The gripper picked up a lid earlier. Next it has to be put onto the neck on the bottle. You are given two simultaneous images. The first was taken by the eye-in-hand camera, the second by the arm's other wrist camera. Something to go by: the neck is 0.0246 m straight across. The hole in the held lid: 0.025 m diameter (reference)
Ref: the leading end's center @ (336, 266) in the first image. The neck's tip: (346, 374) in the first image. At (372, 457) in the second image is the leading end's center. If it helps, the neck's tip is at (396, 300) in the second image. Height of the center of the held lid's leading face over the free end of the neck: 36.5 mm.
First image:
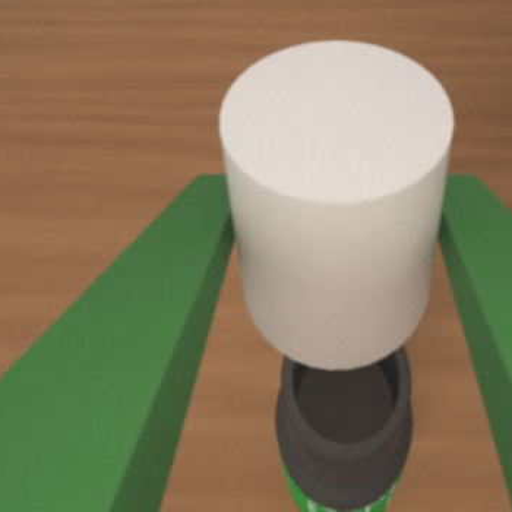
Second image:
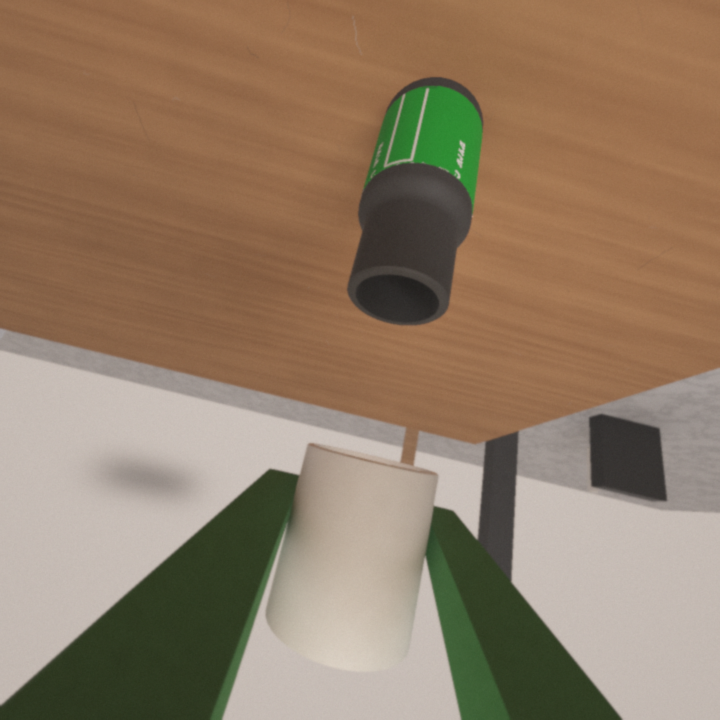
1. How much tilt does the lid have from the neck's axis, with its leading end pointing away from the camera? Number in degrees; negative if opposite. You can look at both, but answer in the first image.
-9
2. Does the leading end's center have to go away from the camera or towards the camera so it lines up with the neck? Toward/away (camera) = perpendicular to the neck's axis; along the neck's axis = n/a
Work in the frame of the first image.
towards
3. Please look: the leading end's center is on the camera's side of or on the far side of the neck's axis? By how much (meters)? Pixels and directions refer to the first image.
far side, 0.003 m
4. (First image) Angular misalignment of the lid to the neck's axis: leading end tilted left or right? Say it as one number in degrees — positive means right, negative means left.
1
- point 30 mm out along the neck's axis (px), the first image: (349, 308)
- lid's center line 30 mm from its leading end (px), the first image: (336, 113)
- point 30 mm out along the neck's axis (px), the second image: (371, 422)
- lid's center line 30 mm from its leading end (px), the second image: (338, 615)
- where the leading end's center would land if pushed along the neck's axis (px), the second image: (401, 309)
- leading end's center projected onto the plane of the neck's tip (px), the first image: (335, 353)
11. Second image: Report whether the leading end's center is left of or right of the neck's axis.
right
